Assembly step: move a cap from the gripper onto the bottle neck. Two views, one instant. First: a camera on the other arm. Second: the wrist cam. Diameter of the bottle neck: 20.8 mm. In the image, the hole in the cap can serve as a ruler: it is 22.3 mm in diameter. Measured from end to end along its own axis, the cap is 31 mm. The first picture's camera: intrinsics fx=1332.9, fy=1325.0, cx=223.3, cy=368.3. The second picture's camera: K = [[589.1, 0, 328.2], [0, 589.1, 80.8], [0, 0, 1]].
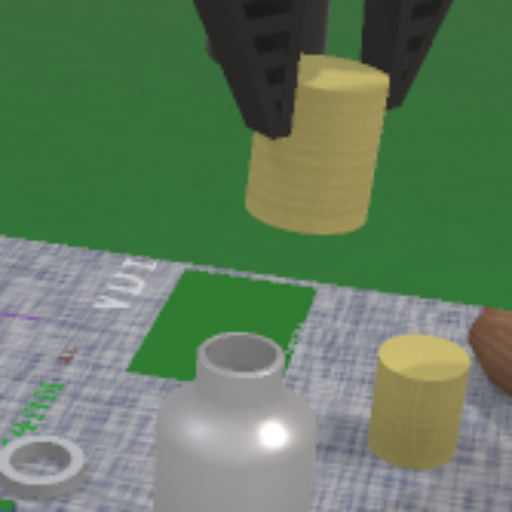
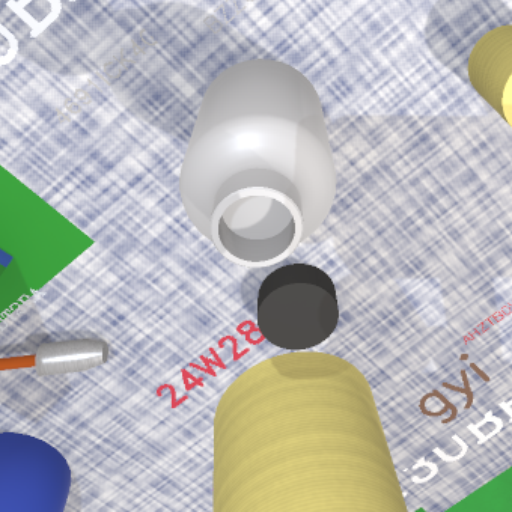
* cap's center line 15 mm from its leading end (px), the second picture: (307, 503)
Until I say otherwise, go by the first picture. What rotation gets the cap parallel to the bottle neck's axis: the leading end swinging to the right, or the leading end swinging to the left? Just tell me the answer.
right
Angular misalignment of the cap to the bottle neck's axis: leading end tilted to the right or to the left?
left
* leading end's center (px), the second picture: (295, 415)
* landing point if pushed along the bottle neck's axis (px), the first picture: (292, 364)
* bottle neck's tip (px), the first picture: (241, 353)
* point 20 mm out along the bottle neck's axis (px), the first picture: (246, 278)
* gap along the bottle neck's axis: 39.3 mm
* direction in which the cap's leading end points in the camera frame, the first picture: [-0.11, 0.88, 0.47]
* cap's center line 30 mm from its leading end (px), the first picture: (325, 77)
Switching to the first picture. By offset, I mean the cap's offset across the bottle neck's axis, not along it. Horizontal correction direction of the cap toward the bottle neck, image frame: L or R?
L
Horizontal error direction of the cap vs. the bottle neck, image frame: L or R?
R
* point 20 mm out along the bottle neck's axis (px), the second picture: (254, 288)
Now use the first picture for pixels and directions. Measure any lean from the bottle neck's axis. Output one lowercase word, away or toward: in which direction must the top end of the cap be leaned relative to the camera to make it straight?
toward
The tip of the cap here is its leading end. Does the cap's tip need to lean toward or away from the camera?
It needs to lean away from the camera.
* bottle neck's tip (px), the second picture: (256, 229)
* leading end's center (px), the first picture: (305, 211)
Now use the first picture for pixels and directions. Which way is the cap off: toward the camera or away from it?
Toward the camera, 3.7 mm.
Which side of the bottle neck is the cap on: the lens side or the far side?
the lens side
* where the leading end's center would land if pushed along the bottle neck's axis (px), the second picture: (288, 268)
